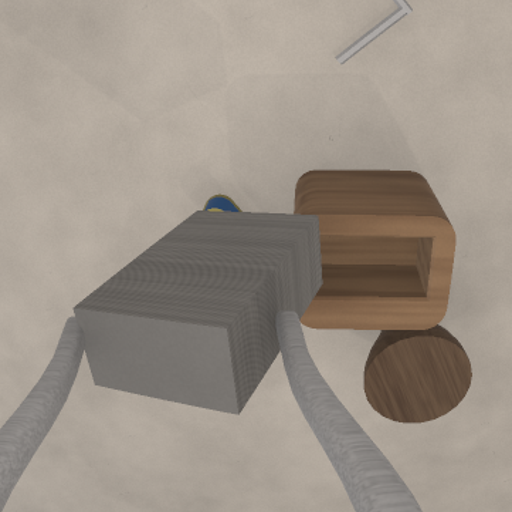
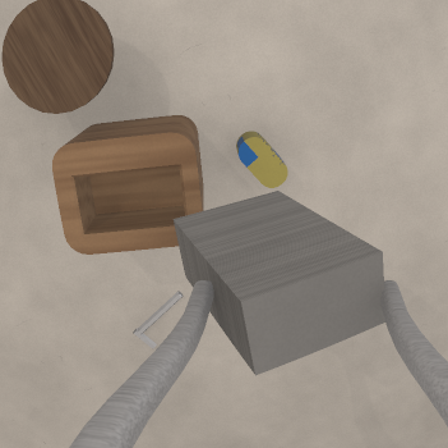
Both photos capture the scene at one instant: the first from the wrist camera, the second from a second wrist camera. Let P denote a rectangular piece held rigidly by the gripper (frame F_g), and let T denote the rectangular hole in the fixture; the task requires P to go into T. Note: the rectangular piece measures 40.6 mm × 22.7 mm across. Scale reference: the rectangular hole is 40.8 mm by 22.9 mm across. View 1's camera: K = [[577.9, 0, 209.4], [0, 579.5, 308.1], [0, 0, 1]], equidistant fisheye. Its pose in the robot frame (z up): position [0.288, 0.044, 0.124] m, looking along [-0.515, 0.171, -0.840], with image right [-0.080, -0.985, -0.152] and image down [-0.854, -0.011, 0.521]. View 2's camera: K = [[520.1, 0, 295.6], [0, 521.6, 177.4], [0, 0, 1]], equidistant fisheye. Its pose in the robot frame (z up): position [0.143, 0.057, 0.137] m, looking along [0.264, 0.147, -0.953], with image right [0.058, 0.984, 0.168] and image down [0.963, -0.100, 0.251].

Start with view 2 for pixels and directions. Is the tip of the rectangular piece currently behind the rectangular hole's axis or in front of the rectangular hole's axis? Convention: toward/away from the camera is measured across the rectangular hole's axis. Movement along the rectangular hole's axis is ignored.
Behind
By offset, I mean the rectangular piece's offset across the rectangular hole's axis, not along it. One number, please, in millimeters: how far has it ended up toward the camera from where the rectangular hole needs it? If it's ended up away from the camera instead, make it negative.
-3.1 mm
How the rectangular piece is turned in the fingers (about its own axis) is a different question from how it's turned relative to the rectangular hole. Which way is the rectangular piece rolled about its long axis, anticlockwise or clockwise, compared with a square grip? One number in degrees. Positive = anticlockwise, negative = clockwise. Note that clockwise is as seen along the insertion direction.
7
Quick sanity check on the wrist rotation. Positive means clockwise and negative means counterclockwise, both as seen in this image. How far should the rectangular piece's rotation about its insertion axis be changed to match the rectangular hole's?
4°
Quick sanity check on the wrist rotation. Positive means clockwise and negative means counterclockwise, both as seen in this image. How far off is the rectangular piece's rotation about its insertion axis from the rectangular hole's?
-4°
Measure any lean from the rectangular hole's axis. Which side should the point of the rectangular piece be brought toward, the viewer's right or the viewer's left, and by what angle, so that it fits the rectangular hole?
The viewer's right, 17°
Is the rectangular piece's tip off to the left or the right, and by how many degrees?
The left, 17°
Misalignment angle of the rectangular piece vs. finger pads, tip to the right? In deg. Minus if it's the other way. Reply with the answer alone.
-27
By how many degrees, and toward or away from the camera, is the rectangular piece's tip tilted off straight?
3 degrees, away from the camera.
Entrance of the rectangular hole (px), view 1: (372, 268)
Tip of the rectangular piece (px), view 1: (259, 246)
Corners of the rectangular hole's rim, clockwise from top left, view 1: (312, 237), (433, 239), (427, 298), (312, 297)
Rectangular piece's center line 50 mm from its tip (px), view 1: (184, 325)
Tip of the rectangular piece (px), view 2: (232, 233)
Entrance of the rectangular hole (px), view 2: (129, 202)
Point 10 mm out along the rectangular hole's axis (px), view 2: (125, 210)
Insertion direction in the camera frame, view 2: [-0.17, -0.25, 0.95]
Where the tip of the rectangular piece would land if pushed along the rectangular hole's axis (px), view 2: (230, 224)
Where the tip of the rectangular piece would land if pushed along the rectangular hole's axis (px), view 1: (261, 233)
